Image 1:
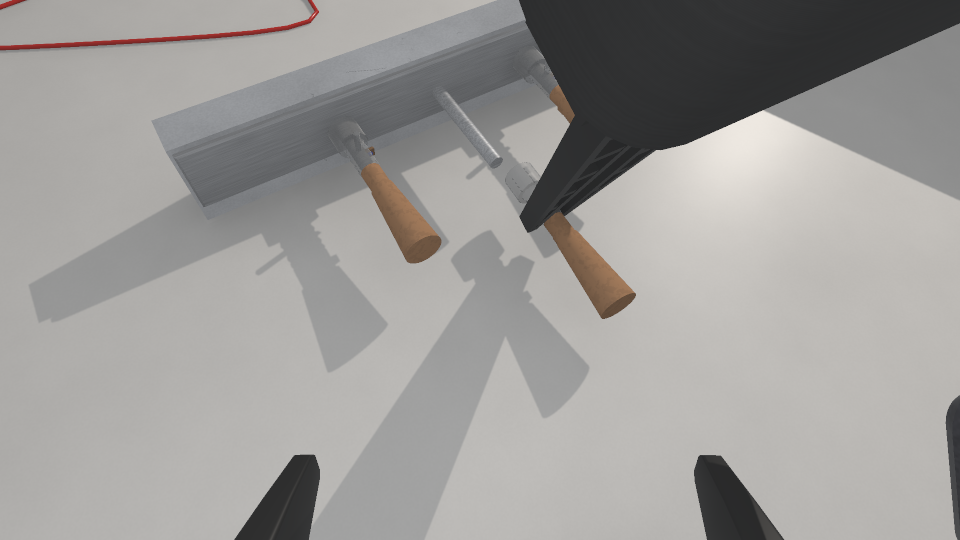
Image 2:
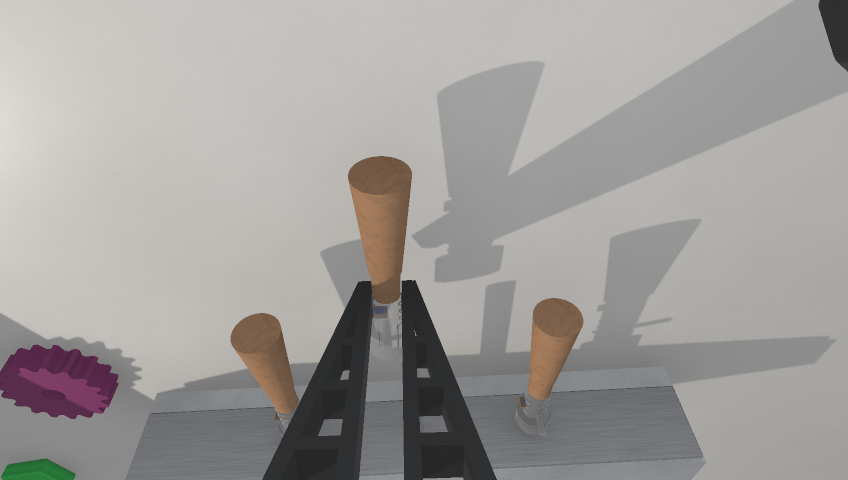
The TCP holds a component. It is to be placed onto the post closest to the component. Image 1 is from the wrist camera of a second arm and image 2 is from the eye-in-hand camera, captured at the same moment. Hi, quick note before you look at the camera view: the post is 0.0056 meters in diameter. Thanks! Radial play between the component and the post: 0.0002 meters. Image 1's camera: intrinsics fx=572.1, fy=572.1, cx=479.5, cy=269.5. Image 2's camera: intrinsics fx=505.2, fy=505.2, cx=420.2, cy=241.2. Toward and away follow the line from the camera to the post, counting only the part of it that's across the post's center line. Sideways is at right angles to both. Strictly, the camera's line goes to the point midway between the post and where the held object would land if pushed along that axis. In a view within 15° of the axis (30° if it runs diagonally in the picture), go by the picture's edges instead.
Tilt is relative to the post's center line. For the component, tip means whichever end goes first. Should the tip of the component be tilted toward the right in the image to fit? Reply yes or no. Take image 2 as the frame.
yes

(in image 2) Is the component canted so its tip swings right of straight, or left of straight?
Left

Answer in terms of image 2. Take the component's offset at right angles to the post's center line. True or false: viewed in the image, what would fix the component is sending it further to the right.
True

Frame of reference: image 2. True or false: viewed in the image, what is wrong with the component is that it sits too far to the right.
False

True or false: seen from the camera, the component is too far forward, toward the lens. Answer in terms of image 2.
False

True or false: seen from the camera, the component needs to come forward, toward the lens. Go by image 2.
True
